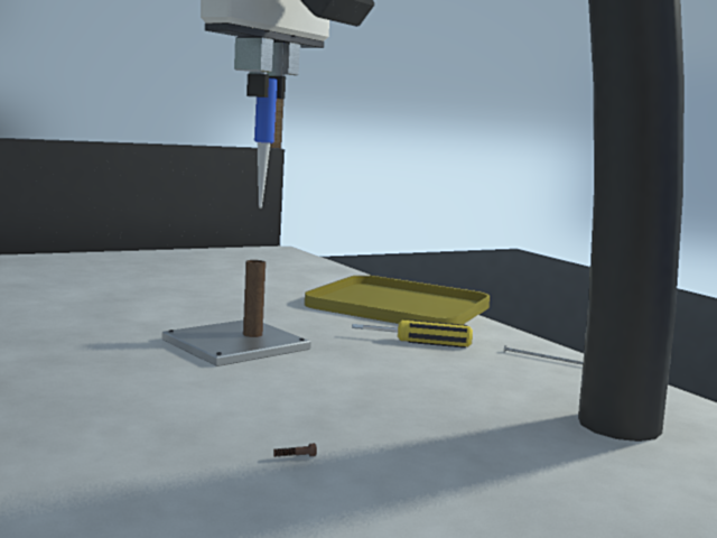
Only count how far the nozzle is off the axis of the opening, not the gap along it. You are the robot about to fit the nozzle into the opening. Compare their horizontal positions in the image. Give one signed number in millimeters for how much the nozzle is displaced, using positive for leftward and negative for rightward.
-1.8 mm
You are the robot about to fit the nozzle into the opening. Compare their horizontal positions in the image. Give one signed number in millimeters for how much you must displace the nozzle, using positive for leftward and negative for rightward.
+1.8 mm
